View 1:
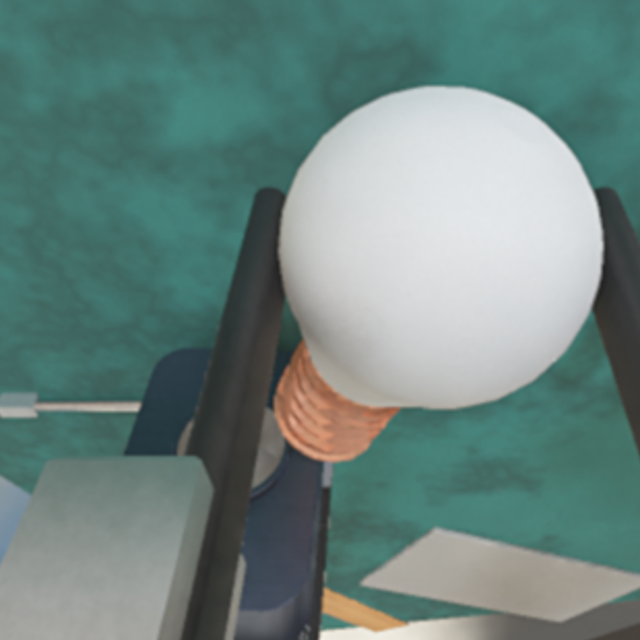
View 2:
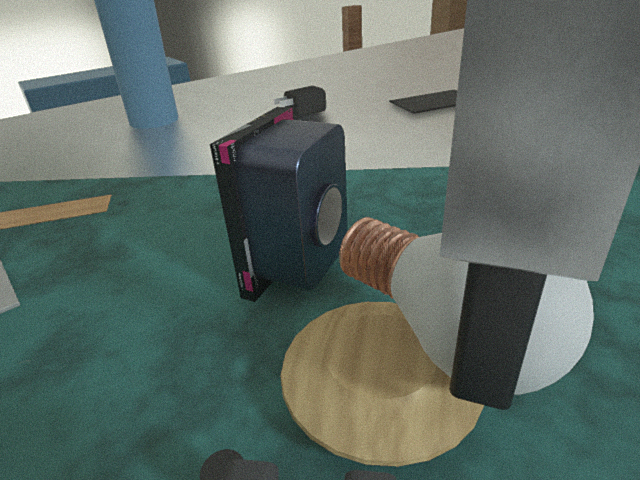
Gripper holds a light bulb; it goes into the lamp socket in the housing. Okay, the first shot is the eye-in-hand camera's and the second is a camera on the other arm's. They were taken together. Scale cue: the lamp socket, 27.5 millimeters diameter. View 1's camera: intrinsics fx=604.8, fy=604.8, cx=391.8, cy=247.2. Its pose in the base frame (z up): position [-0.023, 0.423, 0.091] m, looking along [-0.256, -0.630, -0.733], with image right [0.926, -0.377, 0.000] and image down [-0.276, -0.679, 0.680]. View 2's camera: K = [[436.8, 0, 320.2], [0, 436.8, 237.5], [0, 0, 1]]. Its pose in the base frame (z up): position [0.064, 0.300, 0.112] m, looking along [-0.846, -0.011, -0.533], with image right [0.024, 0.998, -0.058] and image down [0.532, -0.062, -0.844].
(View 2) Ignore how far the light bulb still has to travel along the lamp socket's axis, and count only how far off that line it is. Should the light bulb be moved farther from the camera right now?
Yes
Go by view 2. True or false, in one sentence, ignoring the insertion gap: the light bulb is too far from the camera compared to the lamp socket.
False, it is not too far from the camera.
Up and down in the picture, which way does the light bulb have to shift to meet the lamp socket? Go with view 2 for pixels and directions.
Up
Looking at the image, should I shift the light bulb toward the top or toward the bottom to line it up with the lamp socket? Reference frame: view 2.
Shift it toward the top of the image.
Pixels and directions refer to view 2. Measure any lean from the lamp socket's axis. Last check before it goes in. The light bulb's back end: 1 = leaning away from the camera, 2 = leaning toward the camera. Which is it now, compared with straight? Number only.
2
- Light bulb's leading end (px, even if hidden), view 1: (325, 411)
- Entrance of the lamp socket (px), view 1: (232, 444)
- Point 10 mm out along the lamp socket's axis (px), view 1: (228, 424)
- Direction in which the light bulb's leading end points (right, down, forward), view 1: [-0.41, 0.66, 0.63]
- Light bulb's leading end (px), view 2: (358, 246)
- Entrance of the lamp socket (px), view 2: (330, 216)
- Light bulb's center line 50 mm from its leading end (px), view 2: (472, 296)
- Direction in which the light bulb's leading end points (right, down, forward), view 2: [-0.71, -0.33, 0.62]
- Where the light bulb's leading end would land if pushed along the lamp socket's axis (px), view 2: (306, 235)
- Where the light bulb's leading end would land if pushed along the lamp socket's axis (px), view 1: (325, 461)
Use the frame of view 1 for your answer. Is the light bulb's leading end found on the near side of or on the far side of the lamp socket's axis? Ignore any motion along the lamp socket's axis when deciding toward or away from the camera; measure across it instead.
Near side
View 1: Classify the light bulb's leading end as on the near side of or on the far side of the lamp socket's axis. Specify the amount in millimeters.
Near side, 9.3 mm
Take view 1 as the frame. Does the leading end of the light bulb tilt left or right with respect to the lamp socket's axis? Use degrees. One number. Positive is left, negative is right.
19
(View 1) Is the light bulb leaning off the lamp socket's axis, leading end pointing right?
No
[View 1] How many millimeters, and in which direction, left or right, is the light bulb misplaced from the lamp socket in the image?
23.3 mm, right
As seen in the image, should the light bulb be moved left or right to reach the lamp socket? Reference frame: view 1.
Left
